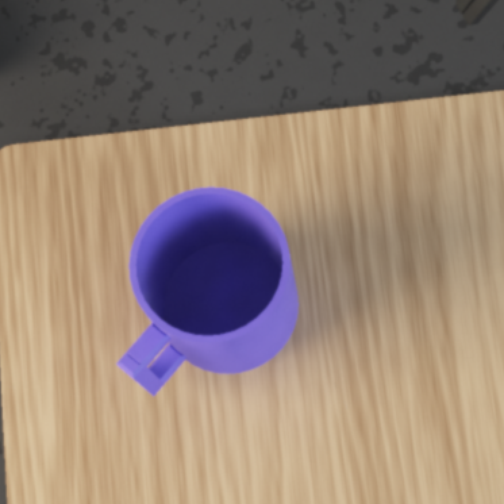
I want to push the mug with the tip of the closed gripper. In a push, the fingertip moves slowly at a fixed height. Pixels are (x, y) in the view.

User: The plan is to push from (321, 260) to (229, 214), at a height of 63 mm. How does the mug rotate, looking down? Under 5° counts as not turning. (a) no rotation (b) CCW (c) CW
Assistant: b
